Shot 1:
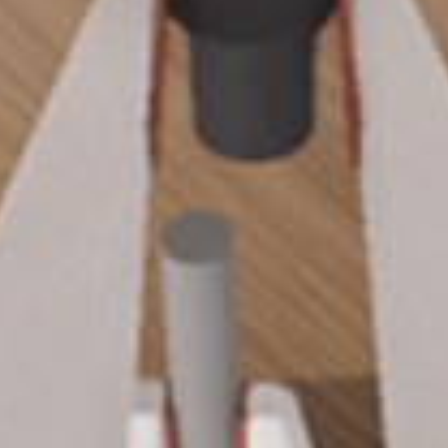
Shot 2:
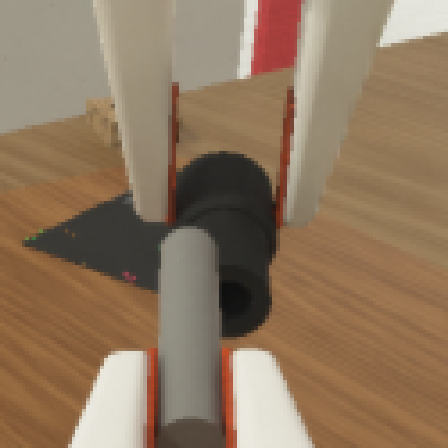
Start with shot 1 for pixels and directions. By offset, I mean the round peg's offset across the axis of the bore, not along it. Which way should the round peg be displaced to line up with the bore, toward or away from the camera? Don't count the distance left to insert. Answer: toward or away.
away
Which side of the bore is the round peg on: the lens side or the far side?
the lens side
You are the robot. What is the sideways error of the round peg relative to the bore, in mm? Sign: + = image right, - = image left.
-5.1 mm
